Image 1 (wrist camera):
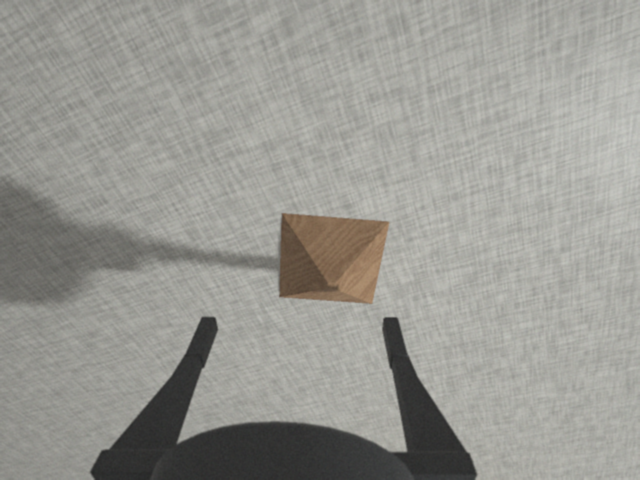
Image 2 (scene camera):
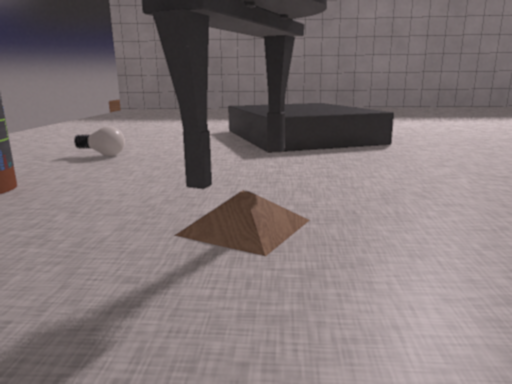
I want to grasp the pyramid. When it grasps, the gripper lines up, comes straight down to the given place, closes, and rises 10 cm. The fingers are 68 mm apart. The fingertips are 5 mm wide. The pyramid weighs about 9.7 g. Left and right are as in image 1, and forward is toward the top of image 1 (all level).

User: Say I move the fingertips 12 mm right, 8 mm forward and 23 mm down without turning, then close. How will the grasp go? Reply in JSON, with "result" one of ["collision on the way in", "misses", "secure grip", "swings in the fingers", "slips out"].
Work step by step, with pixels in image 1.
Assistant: Open fingertips: [253, 274] and [402, 274]
Their height above the table: 12 mm
Way in: clear.
The fingers overlap it by 7 mm from their tips.
They meet a corner or a slope.
That's too steep for friction to hold.
Answer: {"result": "slips out"}
